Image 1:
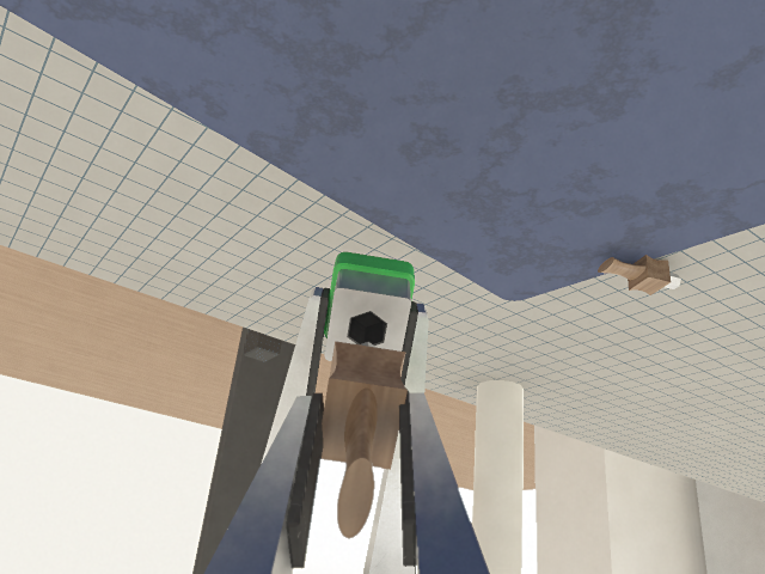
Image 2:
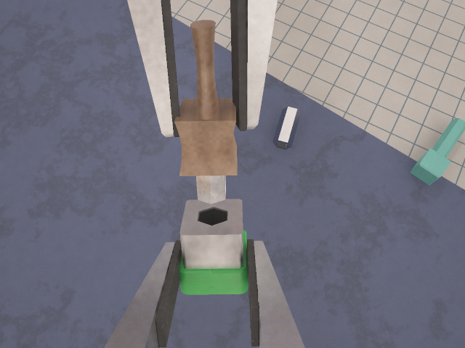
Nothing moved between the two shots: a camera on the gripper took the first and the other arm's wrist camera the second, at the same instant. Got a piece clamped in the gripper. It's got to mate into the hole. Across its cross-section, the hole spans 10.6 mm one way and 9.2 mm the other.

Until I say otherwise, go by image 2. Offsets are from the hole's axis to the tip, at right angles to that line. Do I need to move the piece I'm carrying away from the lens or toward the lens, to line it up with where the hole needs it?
I need to move it away from the lens.

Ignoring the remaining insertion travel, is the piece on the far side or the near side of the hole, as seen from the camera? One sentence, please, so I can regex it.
It is on the near side.

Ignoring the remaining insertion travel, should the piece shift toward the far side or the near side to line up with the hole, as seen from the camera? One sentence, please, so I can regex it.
It should shift toward the far side.
